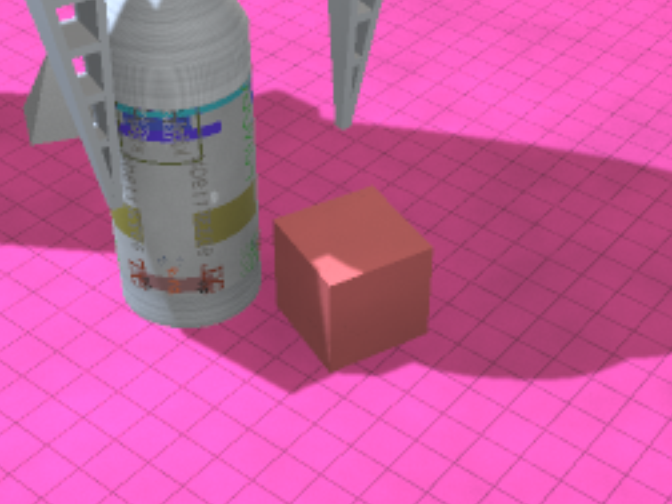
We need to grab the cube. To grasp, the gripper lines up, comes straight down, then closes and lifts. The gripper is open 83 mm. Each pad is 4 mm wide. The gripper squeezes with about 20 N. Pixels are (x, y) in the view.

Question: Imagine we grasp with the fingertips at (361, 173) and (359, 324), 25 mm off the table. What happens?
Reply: It's held firmly, and lifts cleanly.
